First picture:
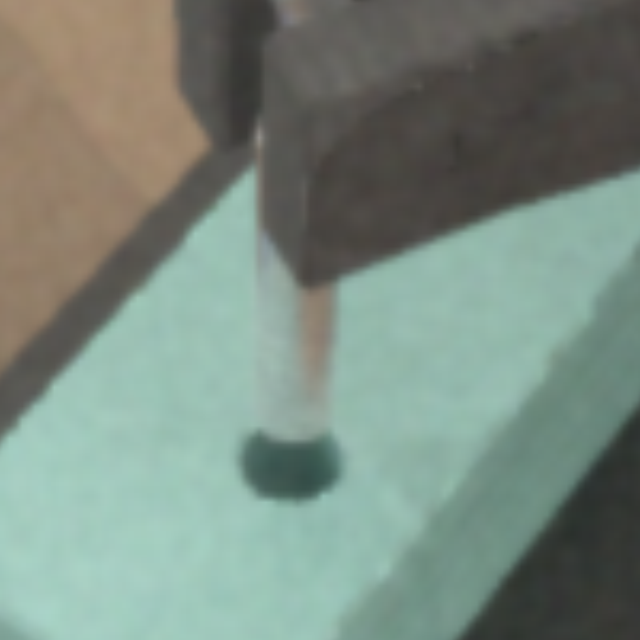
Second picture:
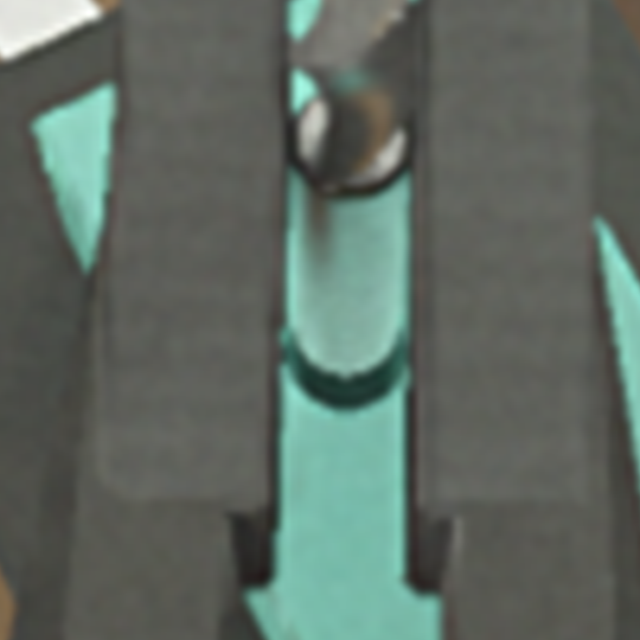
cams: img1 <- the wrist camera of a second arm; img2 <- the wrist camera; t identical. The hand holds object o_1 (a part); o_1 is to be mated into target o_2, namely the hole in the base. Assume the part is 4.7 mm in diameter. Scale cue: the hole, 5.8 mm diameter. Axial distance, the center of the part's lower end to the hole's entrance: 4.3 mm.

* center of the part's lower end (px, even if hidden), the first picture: (293, 412)
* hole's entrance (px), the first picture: (292, 456)
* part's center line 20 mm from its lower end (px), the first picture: (300, 190)
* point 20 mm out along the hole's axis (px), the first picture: (298, 240)
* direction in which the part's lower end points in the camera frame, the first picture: [-0.02, 0.70, 0.71]
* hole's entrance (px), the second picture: (345, 351)
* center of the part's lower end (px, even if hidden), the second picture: (346, 326)
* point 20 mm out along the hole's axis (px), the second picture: (348, 219)
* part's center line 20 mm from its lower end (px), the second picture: (349, 184)
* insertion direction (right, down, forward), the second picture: [0.05, 0.30, 0.95]
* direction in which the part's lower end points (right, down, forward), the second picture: [0.05, 0.30, 0.95]
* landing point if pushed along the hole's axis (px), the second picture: (345, 351)
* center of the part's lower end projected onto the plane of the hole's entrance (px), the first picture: (292, 456)
